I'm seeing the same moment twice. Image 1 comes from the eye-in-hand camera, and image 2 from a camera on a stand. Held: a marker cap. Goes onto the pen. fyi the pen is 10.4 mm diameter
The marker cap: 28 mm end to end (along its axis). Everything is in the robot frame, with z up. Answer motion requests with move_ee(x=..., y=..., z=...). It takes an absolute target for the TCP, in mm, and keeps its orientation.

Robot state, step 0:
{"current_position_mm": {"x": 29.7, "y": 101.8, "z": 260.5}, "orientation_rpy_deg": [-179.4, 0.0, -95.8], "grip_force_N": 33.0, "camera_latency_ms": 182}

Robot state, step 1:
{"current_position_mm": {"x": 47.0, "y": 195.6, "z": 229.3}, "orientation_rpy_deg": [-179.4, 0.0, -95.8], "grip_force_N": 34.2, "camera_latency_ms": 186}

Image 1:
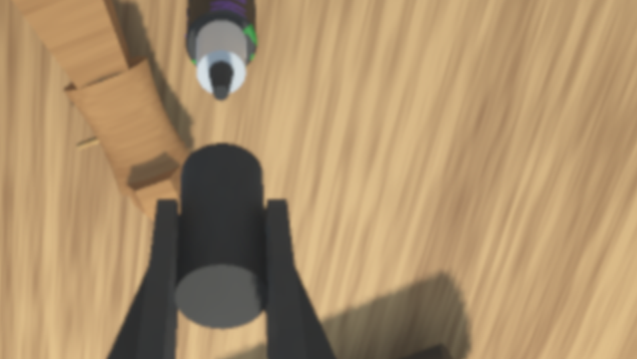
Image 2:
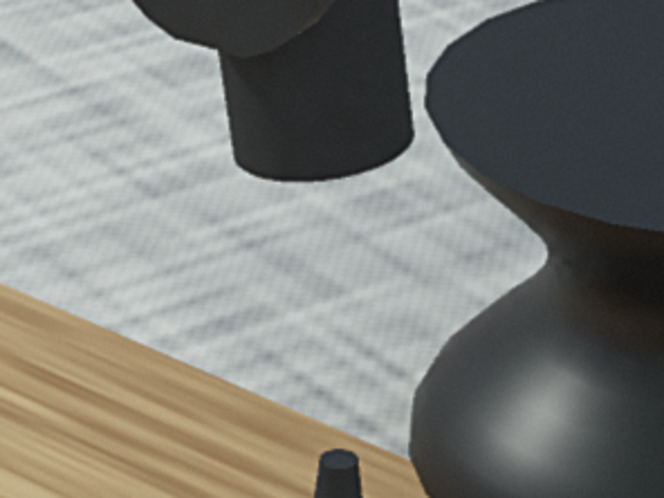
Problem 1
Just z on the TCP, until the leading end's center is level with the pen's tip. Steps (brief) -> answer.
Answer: Now at {"x": 47.0, "y": 195.6, "z": 229.3}
Move by {"x": 0.0, "y": 0.0, "z": -26.9}
x: 47.0 + 0.0 = 47.0
y: 195.6 + 0.0 = 195.6
z: 229.3 - 26.9 = 202.4
=> move_ee(x=47.0, y=195.6, z=202.4)
